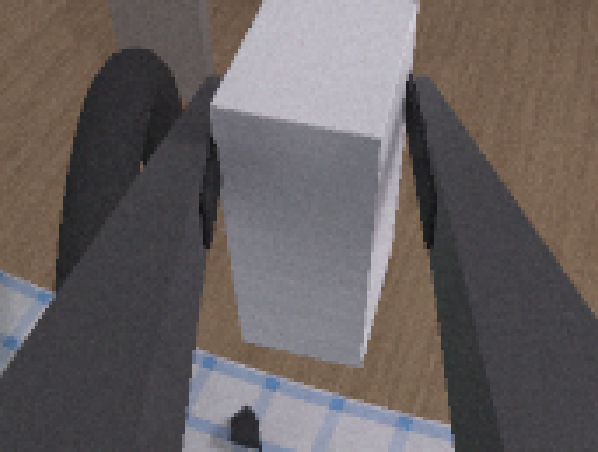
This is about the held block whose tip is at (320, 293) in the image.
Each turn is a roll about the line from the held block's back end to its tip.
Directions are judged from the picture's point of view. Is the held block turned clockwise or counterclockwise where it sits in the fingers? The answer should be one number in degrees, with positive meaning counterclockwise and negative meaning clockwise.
-15

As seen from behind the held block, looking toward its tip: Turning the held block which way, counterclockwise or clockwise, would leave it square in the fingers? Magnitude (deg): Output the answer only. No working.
Counterclockwise, 15 degrees

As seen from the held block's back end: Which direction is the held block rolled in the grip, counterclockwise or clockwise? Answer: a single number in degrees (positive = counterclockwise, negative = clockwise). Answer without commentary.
-15
